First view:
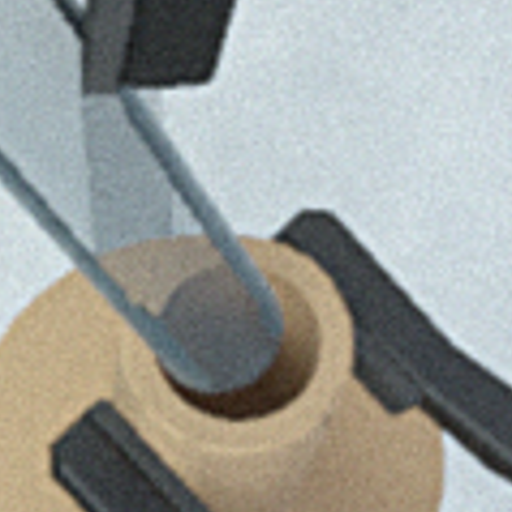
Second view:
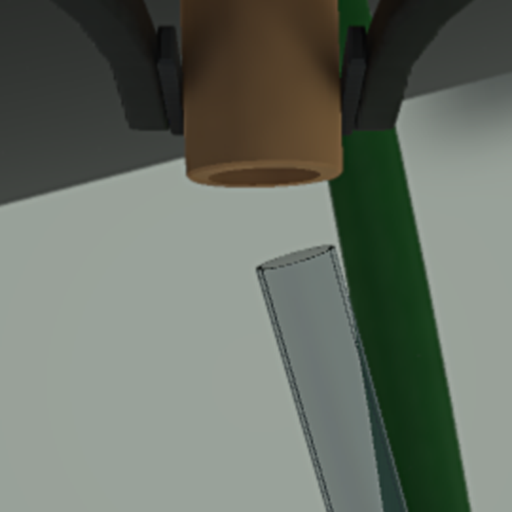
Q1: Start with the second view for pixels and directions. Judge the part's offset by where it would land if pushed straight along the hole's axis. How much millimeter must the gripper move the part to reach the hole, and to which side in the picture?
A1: 3.5 mm to the left
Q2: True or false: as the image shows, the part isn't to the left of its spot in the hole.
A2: True
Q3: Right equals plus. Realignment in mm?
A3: -3.5 mm
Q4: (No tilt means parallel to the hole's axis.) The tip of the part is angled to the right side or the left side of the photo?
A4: It is angled to the left side.
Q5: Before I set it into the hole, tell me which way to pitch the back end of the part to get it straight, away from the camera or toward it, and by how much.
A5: Toward the camera by 12°
